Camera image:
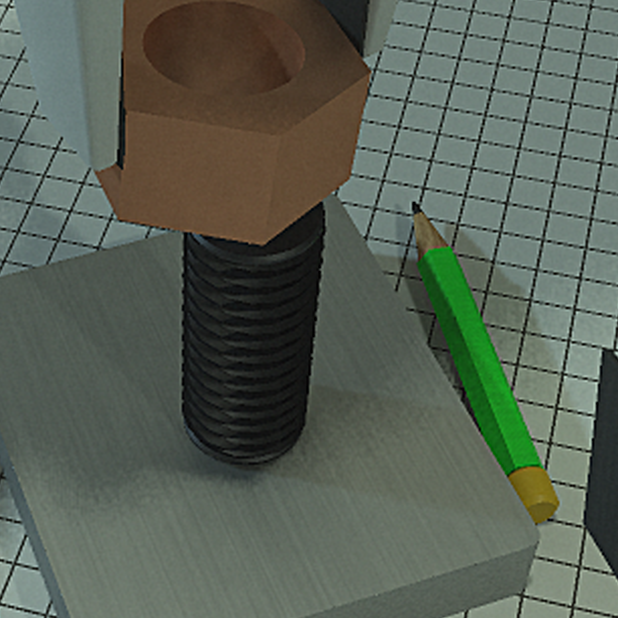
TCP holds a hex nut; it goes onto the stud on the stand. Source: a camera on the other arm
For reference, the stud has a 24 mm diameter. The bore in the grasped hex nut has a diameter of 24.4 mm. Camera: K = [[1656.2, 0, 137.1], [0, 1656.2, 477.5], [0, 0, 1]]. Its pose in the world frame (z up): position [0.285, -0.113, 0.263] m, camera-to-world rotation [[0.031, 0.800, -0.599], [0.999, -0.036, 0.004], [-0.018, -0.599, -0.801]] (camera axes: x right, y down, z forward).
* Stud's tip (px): [254, 208]
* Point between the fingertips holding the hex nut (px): [214, 86]
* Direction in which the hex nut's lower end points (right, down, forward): [-0.06, 0.66, 0.75]
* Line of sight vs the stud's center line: 46°
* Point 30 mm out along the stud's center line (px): [262, 63]
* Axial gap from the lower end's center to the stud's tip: 12.3 mm
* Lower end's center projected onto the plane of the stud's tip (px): [209, 213]
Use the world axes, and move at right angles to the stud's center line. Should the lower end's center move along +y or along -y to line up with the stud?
+y
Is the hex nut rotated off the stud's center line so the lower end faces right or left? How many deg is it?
Left, 4°
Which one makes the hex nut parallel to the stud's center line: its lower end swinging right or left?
Right
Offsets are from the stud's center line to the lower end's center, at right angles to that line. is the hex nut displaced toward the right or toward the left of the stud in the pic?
toward the left
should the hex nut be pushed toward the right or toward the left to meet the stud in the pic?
toward the right
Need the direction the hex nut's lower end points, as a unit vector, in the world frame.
[0.07, -0.08, -0.99]
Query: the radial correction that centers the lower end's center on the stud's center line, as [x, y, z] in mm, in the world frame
[-0.7, 7.5, 0.0]
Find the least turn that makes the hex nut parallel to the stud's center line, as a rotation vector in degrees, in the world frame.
[5, 4, 0]
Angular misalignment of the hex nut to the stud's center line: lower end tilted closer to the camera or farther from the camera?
Closer
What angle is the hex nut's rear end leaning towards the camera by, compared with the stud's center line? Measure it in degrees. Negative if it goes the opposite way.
-5
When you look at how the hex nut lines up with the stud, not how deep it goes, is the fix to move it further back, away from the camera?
Yes
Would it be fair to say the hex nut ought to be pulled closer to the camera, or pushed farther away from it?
pushed
